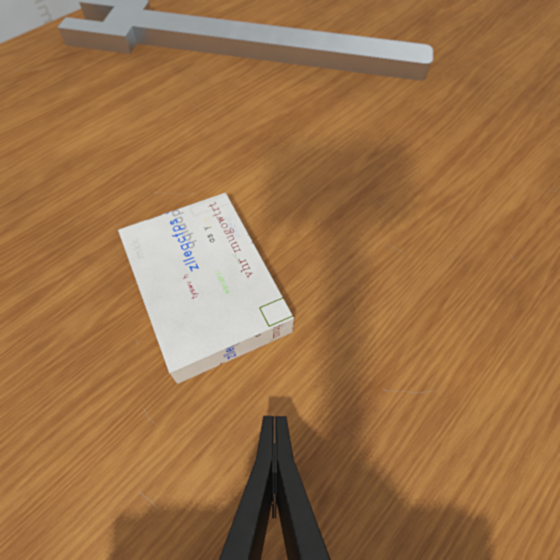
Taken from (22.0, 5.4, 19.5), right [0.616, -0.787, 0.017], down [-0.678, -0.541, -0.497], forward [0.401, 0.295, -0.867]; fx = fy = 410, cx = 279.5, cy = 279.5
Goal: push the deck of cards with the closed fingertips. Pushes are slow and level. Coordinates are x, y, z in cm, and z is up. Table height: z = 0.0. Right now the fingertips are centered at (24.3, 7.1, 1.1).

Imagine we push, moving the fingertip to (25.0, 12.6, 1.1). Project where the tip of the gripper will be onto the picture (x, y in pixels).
(193, 349)

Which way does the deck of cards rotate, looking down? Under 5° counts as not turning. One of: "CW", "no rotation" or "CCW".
CW
